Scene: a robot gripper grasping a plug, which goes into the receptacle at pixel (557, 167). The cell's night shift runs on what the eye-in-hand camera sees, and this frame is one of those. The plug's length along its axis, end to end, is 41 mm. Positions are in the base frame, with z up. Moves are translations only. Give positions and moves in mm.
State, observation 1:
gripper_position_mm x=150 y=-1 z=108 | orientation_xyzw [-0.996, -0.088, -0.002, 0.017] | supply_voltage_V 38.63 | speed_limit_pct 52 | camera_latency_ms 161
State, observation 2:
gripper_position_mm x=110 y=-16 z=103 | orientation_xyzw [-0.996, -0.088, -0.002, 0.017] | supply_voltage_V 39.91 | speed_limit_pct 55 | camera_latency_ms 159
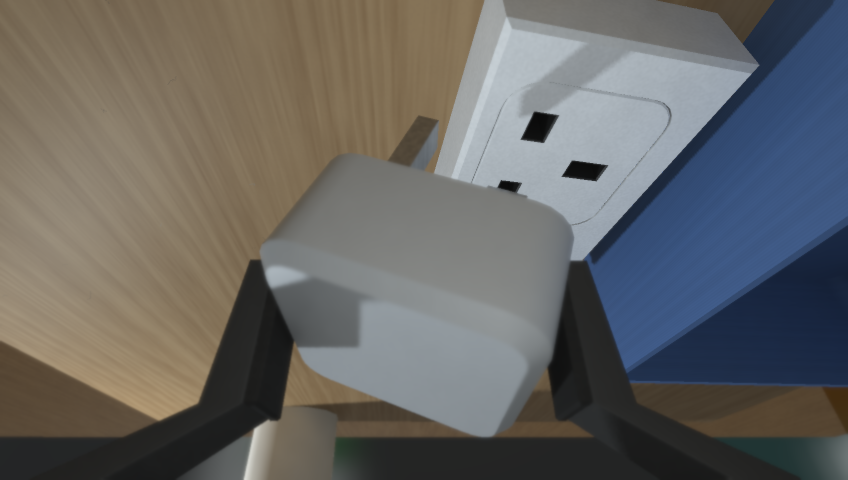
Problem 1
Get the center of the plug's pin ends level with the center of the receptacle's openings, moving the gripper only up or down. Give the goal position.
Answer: x=110 y=-16 z=86

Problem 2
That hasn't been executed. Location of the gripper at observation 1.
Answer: x=150 y=-1 z=108

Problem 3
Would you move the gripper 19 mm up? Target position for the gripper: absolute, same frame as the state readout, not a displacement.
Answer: x=110 y=-16 z=122
